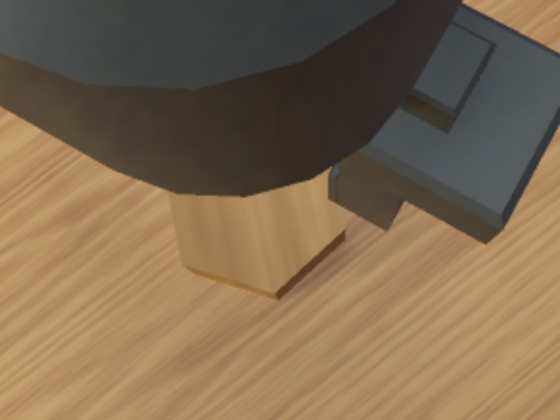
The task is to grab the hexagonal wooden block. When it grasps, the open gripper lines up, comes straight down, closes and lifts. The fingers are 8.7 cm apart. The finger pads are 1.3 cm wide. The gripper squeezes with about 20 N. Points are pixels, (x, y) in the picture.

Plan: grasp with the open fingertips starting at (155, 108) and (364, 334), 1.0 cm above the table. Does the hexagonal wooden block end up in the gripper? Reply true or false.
true
